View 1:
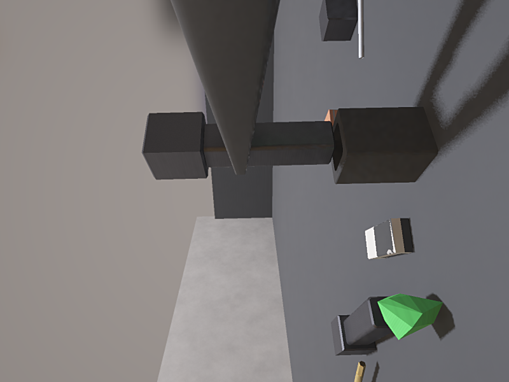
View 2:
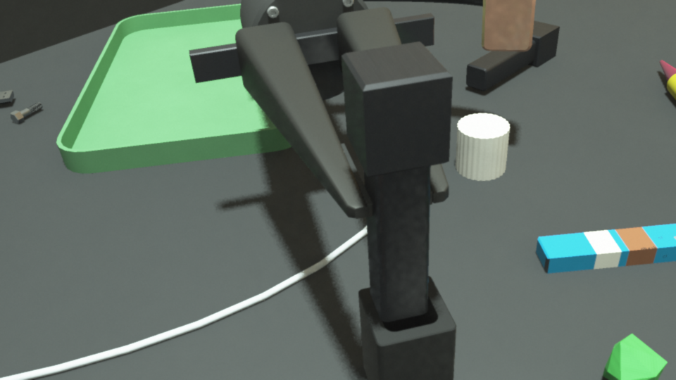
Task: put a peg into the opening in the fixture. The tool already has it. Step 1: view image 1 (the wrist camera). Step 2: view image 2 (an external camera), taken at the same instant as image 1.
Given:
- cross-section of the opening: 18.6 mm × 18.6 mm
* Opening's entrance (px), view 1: (336, 147)
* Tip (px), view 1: (330, 142)
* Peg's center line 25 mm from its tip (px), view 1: (279, 144)
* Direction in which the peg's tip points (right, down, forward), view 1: [1.00, -0.03, 0.01]
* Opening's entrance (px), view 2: (405, 307)
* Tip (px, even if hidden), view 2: (398, 302)
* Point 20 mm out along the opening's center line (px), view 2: (404, 263)
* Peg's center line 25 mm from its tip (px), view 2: (397, 246)
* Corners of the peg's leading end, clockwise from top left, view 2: (372, 292), (412, 283), (426, 313), (383, 322)
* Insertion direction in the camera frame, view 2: [0.07, 0.82, 0.57]
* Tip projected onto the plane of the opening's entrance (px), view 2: (398, 308)
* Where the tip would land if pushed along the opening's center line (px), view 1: (336, 142)
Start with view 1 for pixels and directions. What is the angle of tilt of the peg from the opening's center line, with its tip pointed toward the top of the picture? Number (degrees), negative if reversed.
0
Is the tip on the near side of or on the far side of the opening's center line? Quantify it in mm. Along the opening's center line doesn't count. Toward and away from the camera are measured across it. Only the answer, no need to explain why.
0.8 mm to the far side
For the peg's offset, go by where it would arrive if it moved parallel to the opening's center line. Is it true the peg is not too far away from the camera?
No
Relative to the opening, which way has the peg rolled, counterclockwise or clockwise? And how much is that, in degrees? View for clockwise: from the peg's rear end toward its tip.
0 degrees
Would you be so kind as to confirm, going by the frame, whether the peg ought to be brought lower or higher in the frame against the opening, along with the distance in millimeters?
Lower, 2.2 mm
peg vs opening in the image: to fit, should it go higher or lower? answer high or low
low
